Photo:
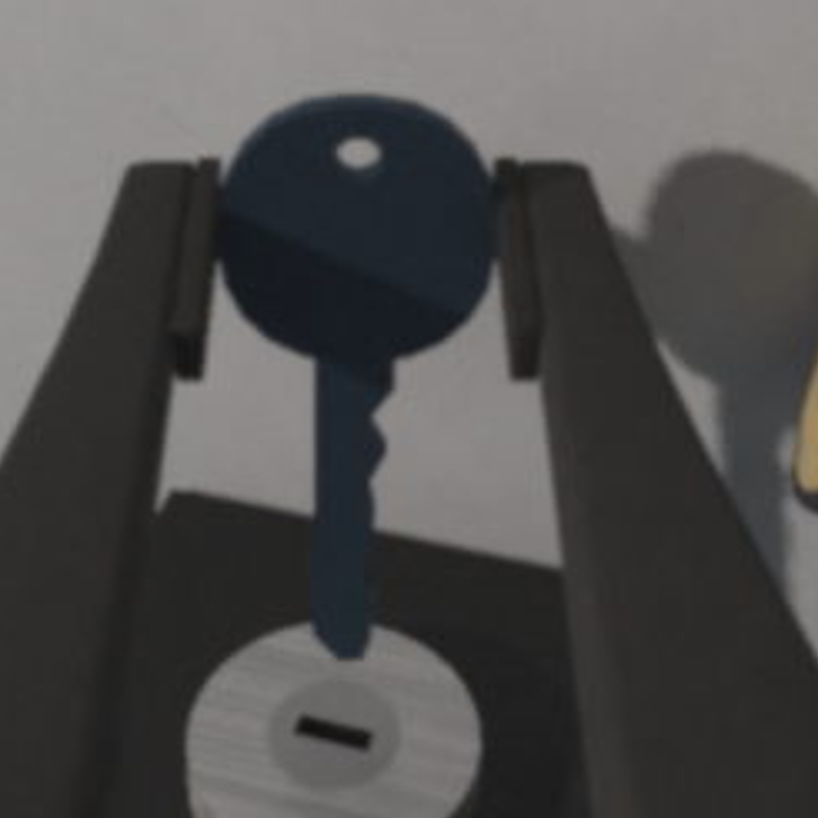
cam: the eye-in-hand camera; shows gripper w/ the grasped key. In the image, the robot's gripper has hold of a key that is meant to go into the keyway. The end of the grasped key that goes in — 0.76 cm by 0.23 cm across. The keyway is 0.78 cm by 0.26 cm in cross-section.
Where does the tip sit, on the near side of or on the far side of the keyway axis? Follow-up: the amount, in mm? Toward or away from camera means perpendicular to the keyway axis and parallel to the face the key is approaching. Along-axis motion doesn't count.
1.3 mm to the far side
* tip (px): (350, 653)
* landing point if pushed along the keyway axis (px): (350, 722)
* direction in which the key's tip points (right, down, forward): [-0.02, 0.96, 0.29]
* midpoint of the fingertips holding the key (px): (357, 181)

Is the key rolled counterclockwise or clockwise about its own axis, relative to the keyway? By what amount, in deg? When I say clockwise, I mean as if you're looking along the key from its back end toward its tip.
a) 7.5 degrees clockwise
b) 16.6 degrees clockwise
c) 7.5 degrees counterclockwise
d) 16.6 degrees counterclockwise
d

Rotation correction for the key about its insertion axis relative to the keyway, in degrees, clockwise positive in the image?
+16.6

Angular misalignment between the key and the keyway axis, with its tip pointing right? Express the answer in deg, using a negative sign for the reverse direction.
-0.8
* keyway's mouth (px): (333, 733)
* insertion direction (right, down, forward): [0.00, 0.91, 0.41]
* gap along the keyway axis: 9.3 mm

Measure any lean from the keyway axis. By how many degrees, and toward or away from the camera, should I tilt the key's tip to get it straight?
7.1 degrees, away from the camera.

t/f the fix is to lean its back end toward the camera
true
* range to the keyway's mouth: 18.5 cm
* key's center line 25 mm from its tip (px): (354, 432)
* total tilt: 7.1 degrees
